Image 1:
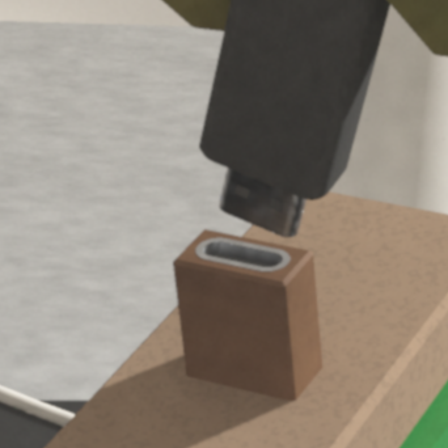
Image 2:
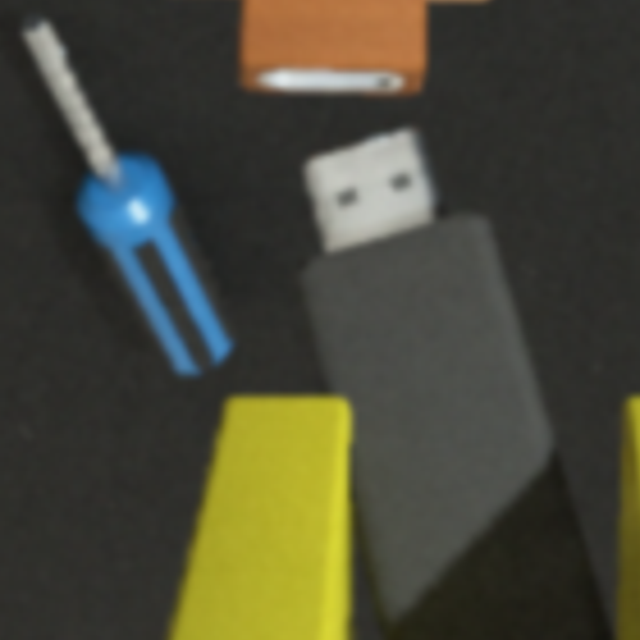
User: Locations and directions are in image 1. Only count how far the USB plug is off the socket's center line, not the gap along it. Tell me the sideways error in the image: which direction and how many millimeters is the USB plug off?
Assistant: Right, 1.8 mm

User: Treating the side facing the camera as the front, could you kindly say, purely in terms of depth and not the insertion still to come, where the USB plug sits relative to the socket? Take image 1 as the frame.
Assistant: In front of it

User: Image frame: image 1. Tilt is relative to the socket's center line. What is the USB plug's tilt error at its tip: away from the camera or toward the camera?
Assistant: The tip is off by 5° away from the camera.

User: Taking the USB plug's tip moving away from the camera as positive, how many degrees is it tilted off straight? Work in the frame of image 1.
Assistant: 5°

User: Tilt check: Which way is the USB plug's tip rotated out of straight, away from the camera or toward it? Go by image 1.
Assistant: The tip is rotated 5° away from the camera.

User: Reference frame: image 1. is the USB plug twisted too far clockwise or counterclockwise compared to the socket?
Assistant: counterclockwise

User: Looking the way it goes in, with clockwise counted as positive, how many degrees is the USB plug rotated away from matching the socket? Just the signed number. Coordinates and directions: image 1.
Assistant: -5

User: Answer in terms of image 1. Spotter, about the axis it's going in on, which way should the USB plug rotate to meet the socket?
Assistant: Clockwise

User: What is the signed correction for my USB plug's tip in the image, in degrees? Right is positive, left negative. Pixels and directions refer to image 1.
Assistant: 16°
